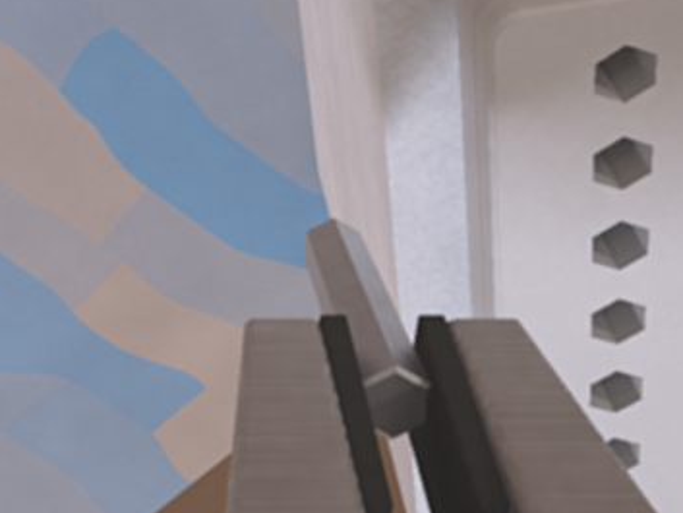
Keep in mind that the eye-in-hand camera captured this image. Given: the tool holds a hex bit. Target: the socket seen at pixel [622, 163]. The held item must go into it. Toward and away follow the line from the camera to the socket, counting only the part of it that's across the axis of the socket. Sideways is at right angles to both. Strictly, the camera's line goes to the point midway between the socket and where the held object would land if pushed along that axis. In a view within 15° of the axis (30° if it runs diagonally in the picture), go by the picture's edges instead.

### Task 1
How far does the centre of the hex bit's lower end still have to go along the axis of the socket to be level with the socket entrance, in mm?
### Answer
1.0 mm
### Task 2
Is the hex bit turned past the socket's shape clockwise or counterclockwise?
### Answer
clockwise
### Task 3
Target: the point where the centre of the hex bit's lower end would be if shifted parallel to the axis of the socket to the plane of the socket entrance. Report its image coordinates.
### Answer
(330, 239)
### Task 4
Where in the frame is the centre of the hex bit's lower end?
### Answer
(332, 245)
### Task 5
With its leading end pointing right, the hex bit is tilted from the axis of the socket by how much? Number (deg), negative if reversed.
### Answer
-6
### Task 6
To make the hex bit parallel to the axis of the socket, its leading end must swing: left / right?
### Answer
right
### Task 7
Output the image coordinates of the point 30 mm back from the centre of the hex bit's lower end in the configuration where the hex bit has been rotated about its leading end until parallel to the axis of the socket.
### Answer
(386, 460)
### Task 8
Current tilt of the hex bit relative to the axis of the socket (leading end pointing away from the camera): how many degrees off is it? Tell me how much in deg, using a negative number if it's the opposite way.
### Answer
+17
